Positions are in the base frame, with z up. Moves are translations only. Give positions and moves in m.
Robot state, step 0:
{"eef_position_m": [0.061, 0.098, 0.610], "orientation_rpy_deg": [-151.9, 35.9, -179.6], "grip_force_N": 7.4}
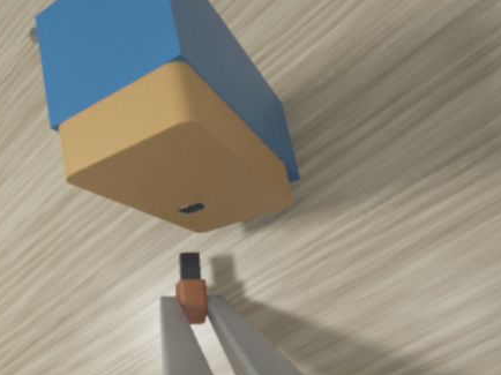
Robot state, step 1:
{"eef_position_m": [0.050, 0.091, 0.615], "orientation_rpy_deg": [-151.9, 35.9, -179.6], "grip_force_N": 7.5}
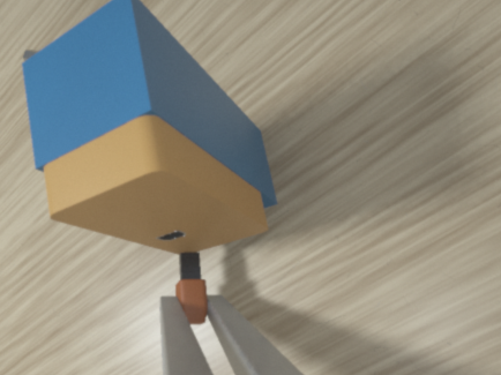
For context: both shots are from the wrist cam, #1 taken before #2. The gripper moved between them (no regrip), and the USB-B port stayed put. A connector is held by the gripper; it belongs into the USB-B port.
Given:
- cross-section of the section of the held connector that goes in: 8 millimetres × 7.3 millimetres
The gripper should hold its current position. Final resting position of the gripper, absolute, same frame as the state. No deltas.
[0.050, 0.091, 0.615]
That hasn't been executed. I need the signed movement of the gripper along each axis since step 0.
[-0.011, -0.007, 0.005]
